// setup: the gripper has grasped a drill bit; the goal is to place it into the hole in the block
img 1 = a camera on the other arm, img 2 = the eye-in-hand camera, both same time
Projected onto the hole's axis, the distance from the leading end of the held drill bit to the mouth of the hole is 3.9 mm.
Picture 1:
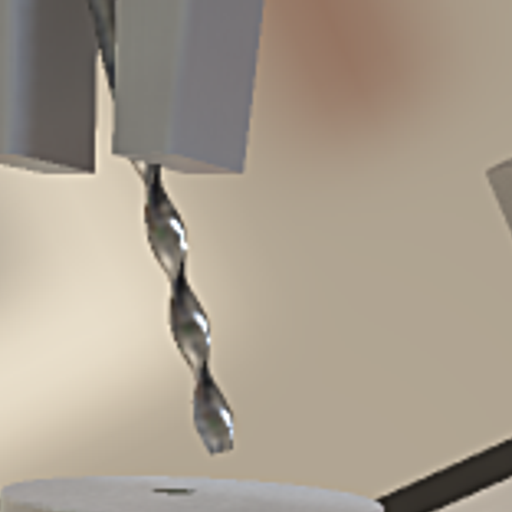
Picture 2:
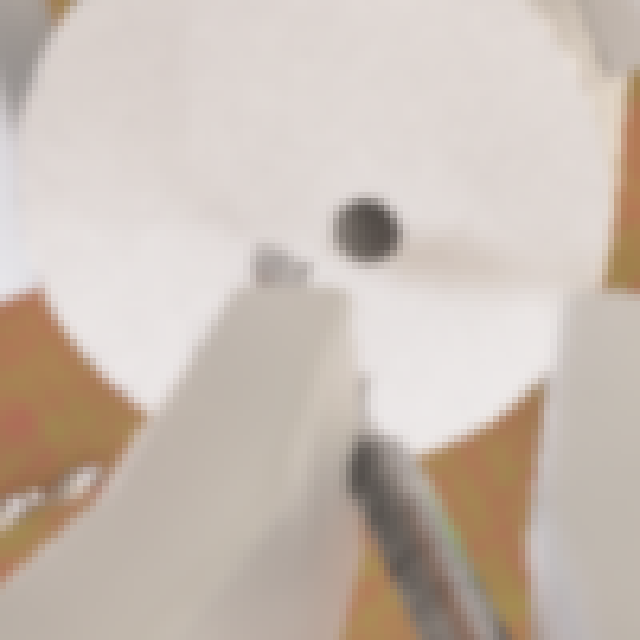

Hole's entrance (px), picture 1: [173, 491]
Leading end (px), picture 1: [221, 451]
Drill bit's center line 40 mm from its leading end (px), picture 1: [110, 14]
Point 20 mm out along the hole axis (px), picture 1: [181, 269]
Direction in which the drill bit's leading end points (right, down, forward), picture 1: [0.24, 0.97, 0.06]
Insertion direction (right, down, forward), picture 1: [-0.05, 0.99, 0.14]
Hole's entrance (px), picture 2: [366, 231]
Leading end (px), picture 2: [277, 261]
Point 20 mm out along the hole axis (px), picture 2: [322, 375]
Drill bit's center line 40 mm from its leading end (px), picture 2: [424, 556]
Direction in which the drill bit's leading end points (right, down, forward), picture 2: [-0.25, -0.32, 0.91]
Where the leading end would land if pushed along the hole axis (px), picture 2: [287, 236]
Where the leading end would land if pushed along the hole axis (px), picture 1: [219, 495]
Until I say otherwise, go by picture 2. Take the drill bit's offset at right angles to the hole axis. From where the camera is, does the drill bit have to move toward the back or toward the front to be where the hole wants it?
front
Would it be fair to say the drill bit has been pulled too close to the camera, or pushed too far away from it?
pushed
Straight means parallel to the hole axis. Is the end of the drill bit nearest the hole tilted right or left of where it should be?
left
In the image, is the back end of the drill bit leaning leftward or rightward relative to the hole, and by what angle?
Rightward, 15.5°
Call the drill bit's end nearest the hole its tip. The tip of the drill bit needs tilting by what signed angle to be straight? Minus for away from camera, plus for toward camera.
+8.3°
